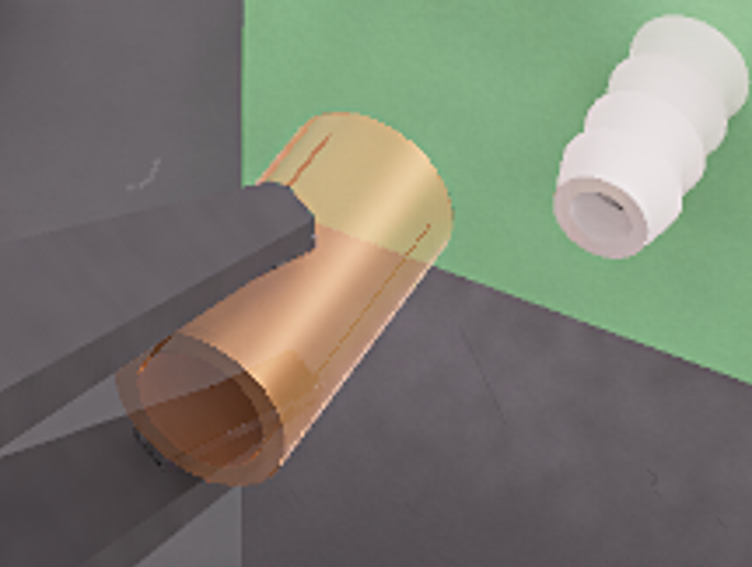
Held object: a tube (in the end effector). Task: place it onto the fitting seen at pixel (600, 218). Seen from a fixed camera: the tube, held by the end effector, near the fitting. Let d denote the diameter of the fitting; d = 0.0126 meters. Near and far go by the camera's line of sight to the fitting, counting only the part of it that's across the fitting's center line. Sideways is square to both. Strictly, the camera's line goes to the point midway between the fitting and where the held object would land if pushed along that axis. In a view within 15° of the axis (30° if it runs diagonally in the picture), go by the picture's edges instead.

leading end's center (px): (372, 188)
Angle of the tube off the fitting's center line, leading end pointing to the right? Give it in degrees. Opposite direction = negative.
3.5
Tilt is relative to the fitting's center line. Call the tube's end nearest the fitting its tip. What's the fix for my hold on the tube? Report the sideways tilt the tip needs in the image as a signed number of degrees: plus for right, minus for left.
-3.5°
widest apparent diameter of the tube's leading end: 186 px
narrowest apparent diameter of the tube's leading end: 123 px
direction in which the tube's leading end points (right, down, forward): [0.44, -0.72, 0.54]
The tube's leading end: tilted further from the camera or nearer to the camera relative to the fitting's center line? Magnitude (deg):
further, 0.9 deg
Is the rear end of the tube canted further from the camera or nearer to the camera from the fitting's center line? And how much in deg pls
nearer, 0.9 deg
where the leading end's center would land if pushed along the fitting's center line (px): (406, 136)
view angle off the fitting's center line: 47.2 deg
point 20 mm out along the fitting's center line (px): (517, 356)
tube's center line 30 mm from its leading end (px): (219, 385)
